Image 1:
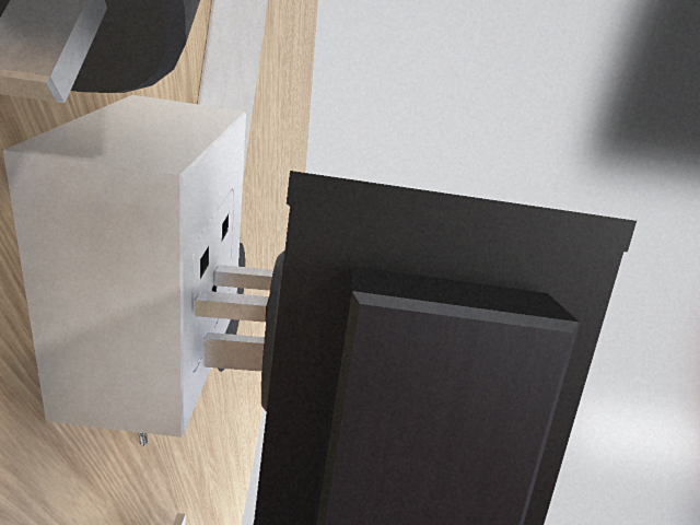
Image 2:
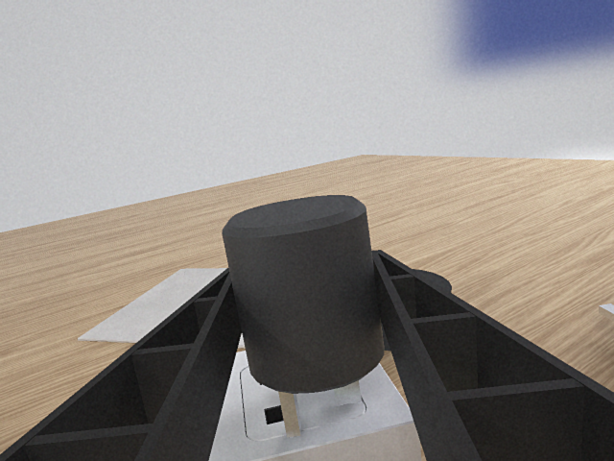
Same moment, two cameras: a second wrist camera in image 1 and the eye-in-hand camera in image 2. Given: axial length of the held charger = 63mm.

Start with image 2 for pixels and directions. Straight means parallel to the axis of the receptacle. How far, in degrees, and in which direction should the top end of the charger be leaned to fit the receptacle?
2° to the right
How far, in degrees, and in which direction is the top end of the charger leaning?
2° to the left
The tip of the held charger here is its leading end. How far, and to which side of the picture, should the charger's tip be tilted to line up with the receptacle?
2° to the left
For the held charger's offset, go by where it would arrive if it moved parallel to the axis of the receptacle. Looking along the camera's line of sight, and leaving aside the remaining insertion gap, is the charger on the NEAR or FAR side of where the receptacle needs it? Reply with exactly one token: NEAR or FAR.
NEAR
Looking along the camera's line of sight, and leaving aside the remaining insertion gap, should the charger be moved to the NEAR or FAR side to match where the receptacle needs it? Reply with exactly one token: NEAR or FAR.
FAR
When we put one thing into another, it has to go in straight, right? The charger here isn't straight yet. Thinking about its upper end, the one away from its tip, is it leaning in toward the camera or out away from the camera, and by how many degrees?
Out away from the camera, 2 degrees.
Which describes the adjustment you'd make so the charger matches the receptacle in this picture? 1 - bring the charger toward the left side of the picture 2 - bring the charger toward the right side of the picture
1
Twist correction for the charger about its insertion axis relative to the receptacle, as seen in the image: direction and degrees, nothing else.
counterclockwise 11°
